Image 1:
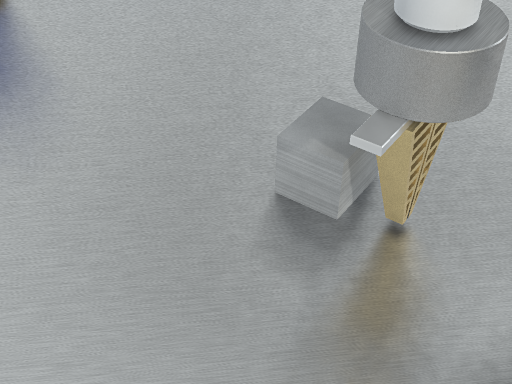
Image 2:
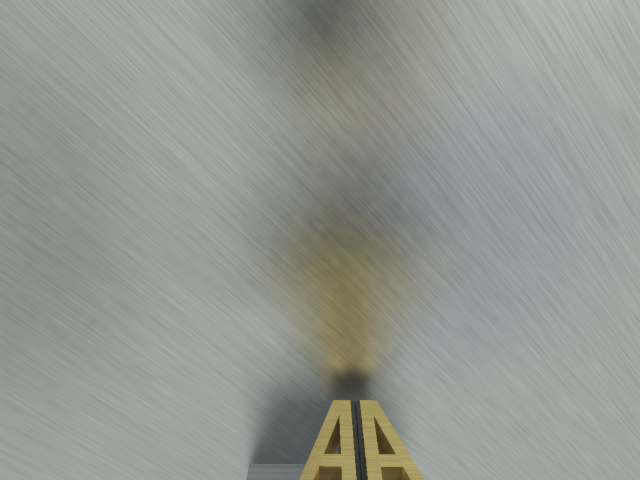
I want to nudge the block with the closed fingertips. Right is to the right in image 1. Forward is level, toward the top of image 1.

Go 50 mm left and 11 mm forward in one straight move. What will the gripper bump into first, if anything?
The block
